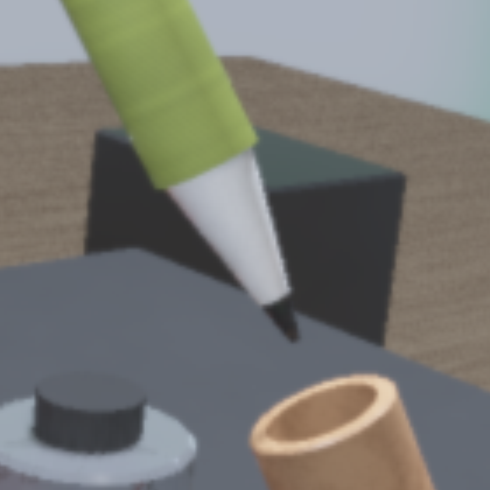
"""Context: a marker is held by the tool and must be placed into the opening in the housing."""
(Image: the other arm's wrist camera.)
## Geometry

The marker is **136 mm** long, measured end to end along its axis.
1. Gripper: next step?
Tilt the marker's rear end 5 degrees right and 4 degrees towards the camera, pivoting on its leading end. Move the marker 6.1 mm towards the camera. Then guide it straight in.
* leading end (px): [295, 340]
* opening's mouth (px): [321, 412]
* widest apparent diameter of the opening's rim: 119 px
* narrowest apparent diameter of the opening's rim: 43 px
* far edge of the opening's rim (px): [314, 392]
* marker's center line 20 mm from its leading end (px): [226, 202]
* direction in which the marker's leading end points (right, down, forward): [0.43, 0.88, 0.18]
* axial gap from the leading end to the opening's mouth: 7.9 mm
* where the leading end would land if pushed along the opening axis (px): [316, 395]
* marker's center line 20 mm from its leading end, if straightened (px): [240, 198]
